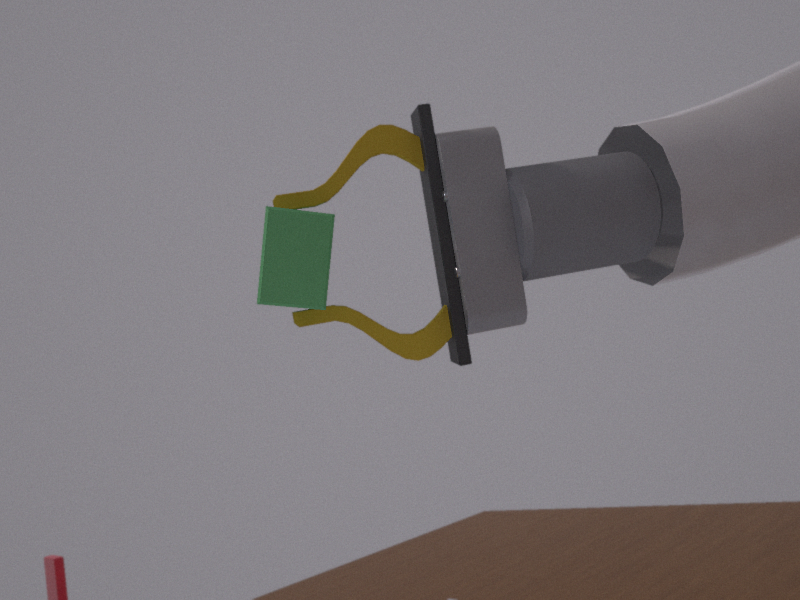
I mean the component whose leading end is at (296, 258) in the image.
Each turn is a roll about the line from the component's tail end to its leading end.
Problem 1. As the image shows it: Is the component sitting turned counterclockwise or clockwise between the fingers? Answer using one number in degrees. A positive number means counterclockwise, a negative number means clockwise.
-15
